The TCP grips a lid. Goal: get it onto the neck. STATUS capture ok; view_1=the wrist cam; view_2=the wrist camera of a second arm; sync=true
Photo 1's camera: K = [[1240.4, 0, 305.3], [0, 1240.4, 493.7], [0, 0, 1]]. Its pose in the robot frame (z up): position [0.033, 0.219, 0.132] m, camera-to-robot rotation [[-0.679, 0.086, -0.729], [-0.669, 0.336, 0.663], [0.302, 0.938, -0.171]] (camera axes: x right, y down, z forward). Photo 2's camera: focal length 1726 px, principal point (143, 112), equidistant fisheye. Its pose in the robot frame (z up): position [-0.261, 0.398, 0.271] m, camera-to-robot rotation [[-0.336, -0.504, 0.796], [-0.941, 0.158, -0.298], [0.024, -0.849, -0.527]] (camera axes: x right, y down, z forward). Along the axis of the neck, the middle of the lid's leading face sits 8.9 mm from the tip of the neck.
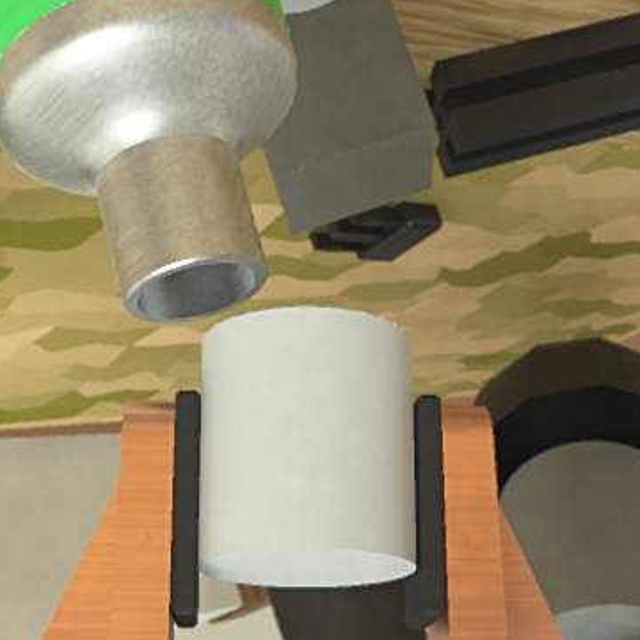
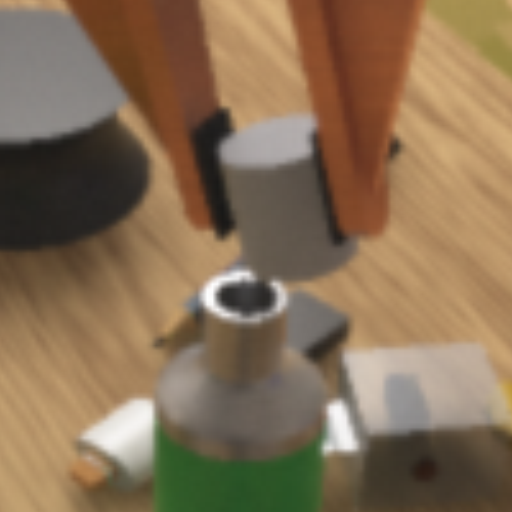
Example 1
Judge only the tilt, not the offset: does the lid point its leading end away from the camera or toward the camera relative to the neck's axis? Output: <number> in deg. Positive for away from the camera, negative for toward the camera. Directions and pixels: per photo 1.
1
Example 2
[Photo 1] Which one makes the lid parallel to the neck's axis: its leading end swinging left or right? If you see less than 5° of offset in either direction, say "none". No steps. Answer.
left
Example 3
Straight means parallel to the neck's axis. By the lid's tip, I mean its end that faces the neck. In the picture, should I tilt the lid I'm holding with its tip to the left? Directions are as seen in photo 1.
Yes
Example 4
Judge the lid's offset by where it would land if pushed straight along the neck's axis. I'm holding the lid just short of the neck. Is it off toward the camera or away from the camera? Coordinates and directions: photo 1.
It's off toward the camera.
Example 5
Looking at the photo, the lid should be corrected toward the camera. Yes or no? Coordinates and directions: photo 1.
No
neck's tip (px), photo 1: (197, 292)
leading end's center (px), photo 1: (306, 343)
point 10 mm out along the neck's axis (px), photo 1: (221, 386)
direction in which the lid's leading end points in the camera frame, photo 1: [0.00, -0.97, 0.23]
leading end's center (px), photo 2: (302, 256)
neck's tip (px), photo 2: (245, 296)
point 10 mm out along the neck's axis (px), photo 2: (247, 247)
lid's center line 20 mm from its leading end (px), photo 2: (278, 148)
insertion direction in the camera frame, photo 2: [0.00, 0.88, 0.47]
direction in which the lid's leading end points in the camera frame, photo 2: [0.22, 0.91, 0.35]
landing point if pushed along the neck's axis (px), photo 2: (299, 300)
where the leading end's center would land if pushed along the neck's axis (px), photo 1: (283, 257)
